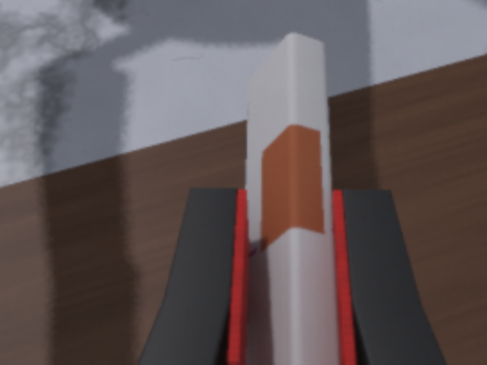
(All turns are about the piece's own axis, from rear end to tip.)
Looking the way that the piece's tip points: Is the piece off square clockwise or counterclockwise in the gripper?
Clockwise

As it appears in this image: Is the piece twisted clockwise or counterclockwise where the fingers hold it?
Clockwise
